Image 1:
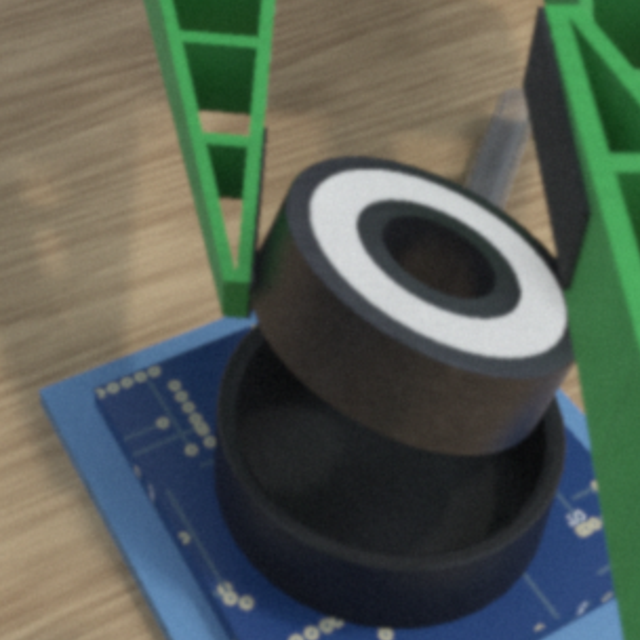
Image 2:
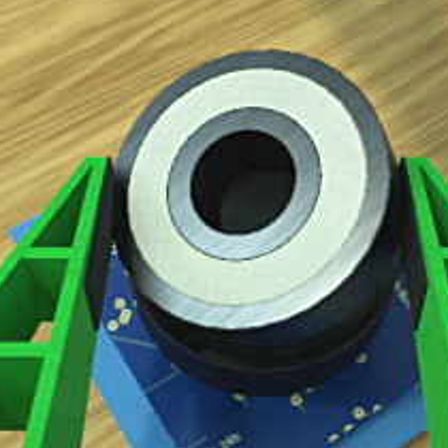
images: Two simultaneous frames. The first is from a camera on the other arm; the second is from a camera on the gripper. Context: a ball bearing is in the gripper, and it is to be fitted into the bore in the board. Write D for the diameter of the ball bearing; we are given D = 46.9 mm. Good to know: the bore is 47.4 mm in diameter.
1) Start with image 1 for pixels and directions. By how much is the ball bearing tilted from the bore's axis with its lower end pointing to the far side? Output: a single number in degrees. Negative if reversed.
-13
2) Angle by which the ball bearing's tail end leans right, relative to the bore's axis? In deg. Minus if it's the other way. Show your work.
Lower end at [396, 331]
10 mm back along its center line: [425, 280]
If it were straight, that would be at [404, 283]
The difference has a component of 19.9 px right
At about 7.08 px/mm, that's 19.9 / 7.08 = 2.8 mm
Its tail end leans asin(2.8 / 10) = 16° that way, so its lower end points left
Answer: 16
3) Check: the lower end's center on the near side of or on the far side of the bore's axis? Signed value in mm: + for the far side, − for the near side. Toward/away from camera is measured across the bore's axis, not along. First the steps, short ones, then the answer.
Image 1: lower end at [396, 331], bore at [391, 411]
Image 2: lower end at [268, 209], bore at [262, 236]
Let g be the gap along the axis, d the offset away from image 1's camera, and s the offset to the right in image 1
s ≈ -1.2 mm
In image 1 it looks 11.4 mm out along the axis: 0.63 g + 0.78 d = 11.4
In image 2 it looks 4.6 mm out along the axis: 0.46 g - 0.88 d + 0.1 s = 4.6
Solving: g = 15.0 mm, d = 2.5 mm
Answer: 2.5
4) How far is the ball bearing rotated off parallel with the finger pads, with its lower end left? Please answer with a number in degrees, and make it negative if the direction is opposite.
18
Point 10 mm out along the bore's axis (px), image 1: [398, 368]
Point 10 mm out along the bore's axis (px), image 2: [263, 210]
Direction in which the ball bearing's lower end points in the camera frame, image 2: [0.30, 0.32, 0.90]
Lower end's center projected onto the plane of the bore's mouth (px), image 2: [267, 248]
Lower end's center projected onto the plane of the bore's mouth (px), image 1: [385, 396]
